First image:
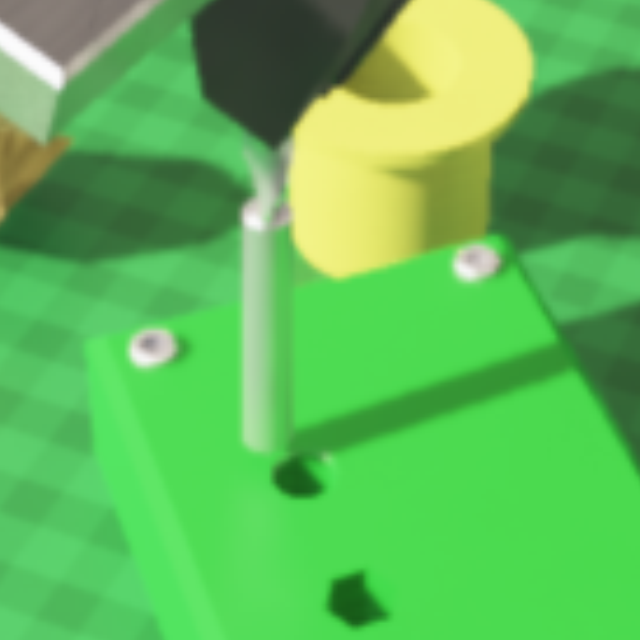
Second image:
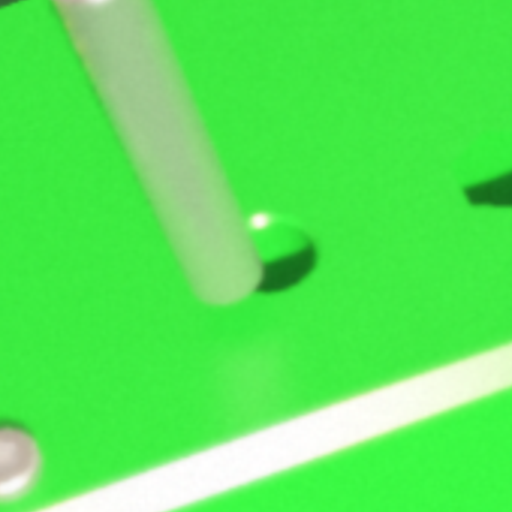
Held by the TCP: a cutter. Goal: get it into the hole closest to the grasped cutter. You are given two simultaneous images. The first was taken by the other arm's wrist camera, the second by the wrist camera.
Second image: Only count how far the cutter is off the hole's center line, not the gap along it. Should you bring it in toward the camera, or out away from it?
Out away from it

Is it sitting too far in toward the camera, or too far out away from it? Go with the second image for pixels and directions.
Too far in toward the camera

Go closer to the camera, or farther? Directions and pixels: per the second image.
Farther.

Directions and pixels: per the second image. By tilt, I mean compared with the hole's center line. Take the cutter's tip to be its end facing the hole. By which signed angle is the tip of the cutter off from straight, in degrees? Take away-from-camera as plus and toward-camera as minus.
-2°

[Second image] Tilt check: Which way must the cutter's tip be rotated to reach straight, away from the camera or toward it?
The tip must be rotated 2° away from the camera.

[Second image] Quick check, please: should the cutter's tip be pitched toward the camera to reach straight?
No

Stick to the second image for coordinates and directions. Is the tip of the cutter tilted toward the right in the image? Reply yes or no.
yes

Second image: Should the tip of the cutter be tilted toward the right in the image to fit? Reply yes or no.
no

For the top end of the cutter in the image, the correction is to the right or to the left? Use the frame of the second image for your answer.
right

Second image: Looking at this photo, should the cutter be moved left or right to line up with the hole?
It should be moved right.

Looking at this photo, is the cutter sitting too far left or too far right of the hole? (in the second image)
It's sitting too far left.

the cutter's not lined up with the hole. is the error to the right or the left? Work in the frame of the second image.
to the left
